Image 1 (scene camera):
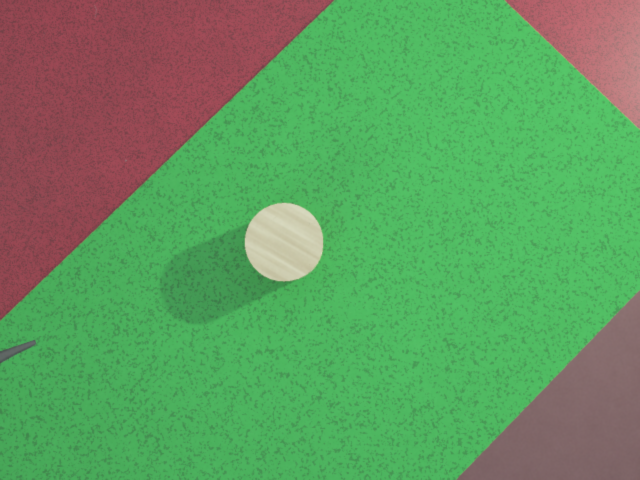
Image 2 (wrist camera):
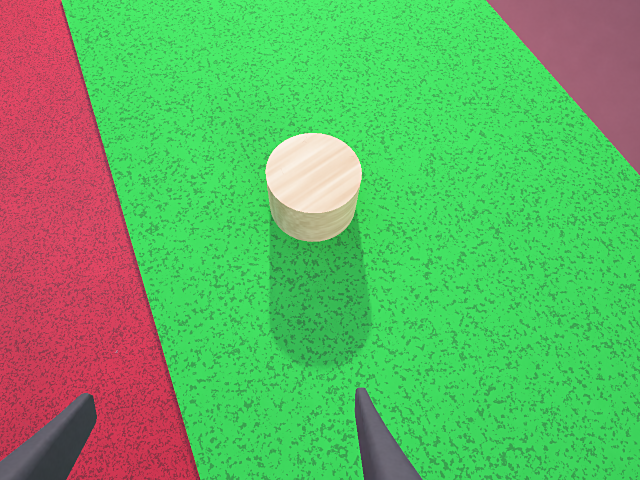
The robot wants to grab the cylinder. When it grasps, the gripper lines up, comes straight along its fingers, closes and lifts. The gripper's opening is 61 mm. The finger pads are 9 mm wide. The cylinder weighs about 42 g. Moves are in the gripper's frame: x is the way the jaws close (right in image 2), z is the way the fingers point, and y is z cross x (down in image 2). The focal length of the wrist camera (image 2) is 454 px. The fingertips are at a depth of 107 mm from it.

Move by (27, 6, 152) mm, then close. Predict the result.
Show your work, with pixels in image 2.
Open fingertips: (263, 230) and (372, 229)
Their height above the table: 11 mm
Way in: clear.
The fingers overlap it by 7 mm from their tips.
They meet a corner or a slope.
That's too steep for friction to hold.
Answer: It slips out as the fingers close.
